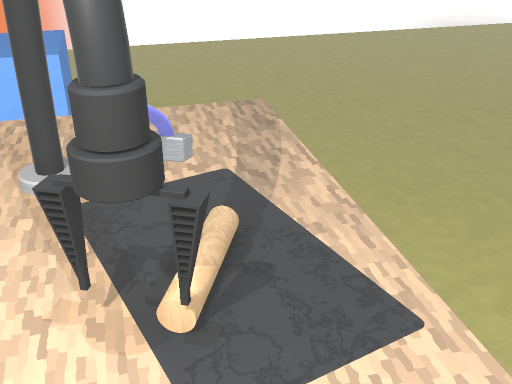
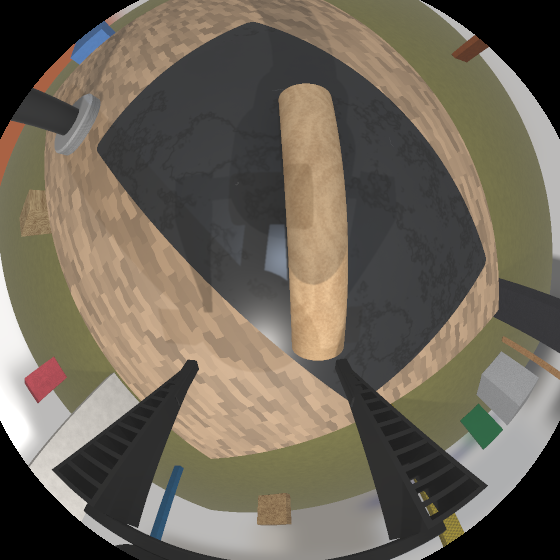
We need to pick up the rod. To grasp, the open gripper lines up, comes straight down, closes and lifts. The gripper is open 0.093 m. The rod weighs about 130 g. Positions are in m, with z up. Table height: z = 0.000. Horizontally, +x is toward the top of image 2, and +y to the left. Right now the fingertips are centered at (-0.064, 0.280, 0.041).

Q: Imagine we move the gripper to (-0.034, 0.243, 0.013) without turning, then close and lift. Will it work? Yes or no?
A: Yes

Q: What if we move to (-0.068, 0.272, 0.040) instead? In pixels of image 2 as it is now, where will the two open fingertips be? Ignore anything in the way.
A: (210, 370) and (345, 367)
